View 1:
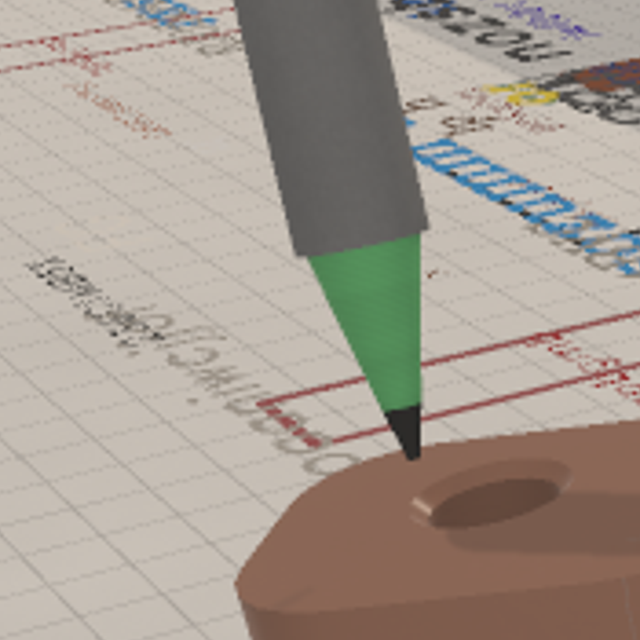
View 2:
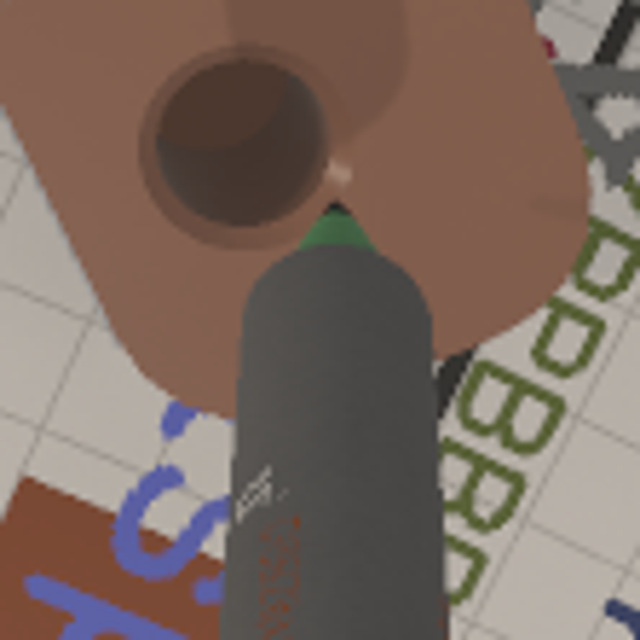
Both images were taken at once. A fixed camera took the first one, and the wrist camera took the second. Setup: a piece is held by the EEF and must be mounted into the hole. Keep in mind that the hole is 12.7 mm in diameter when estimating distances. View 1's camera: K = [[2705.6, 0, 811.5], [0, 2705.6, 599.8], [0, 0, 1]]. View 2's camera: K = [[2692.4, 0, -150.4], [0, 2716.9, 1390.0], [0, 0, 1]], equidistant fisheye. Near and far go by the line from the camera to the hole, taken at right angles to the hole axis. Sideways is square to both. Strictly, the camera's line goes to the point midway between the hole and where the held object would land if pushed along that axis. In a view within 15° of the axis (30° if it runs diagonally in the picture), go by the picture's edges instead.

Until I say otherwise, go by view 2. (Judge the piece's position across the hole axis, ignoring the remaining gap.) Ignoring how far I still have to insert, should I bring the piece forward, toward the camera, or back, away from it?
I should bring it forward.

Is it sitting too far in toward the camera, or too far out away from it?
Too far out away from it

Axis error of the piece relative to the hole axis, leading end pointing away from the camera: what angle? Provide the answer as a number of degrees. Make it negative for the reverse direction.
-2

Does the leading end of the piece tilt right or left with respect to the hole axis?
Right

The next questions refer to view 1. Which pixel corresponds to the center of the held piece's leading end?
x=414, y=459

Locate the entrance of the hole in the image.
x=491, y=492

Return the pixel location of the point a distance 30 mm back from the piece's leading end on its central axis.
x=336, y=129

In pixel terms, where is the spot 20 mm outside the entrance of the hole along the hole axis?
x=439, y=288

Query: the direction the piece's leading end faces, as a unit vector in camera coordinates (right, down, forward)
[0.20, 0.95, 0.22]

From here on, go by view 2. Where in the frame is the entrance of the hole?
x=247, y=148

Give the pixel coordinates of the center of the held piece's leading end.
x=336, y=209

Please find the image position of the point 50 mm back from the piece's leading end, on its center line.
x=335, y=568

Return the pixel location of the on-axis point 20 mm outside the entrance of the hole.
x=288, y=227

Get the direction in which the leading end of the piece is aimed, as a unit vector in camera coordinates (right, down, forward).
[0.15, -0.74, 0.66]

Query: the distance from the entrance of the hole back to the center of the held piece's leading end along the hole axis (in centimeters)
0.57 cm

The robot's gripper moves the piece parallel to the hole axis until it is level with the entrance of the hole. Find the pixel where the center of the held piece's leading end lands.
x=324, y=187

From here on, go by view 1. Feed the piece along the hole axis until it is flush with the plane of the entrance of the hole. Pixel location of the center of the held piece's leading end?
x=429, y=515

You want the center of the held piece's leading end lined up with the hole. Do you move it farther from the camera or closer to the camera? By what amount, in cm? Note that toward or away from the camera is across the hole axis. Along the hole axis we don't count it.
Farther, 0.20 cm

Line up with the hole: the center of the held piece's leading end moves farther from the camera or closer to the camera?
Farther
